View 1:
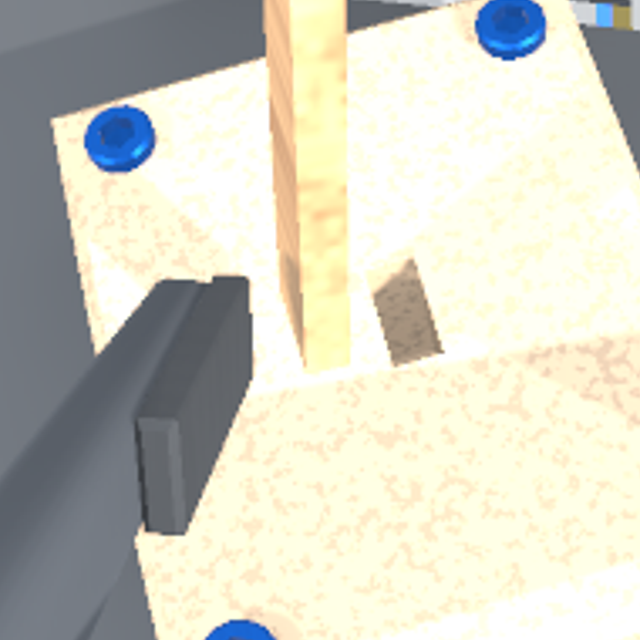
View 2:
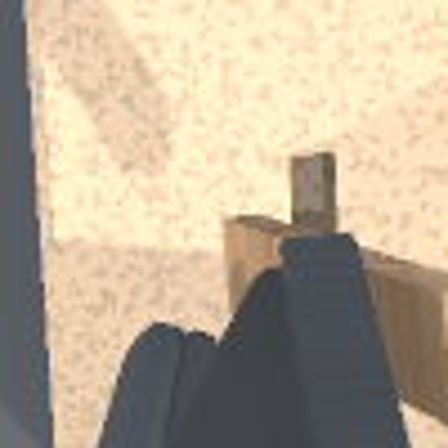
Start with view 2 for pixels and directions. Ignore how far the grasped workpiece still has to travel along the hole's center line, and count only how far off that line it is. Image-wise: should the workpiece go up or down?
Up
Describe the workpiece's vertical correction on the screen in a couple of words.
Move it up
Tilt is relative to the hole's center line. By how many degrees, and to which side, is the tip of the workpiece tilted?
9° to the left
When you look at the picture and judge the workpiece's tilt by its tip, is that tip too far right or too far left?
The tip is too far left.
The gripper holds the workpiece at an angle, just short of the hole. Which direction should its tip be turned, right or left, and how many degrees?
Right, 9 degrees
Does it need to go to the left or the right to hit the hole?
right
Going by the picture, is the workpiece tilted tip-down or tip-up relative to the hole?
tip-down
